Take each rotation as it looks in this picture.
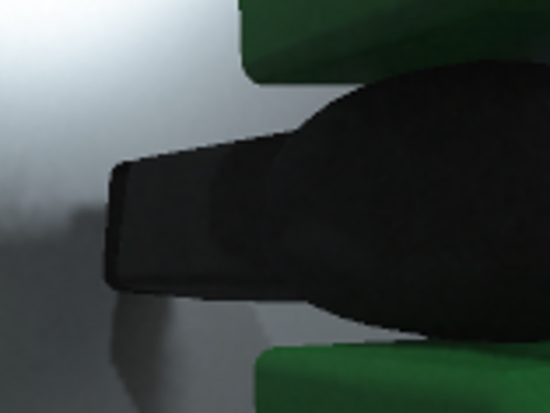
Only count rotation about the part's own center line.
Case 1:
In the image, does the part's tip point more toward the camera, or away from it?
away
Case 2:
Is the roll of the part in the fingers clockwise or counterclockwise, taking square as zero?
clockwise
